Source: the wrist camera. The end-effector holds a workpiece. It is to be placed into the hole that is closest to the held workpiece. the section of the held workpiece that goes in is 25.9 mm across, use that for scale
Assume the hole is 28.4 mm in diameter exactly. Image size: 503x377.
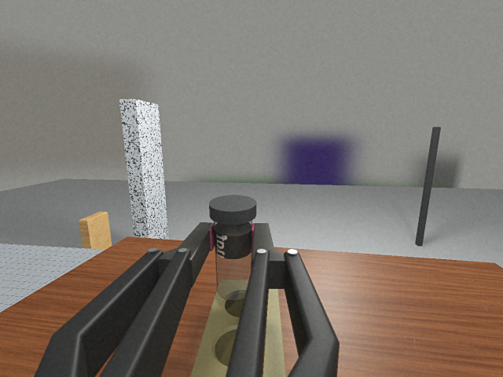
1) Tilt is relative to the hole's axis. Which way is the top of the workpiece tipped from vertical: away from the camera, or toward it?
toward
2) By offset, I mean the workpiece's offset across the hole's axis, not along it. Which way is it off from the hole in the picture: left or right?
Left
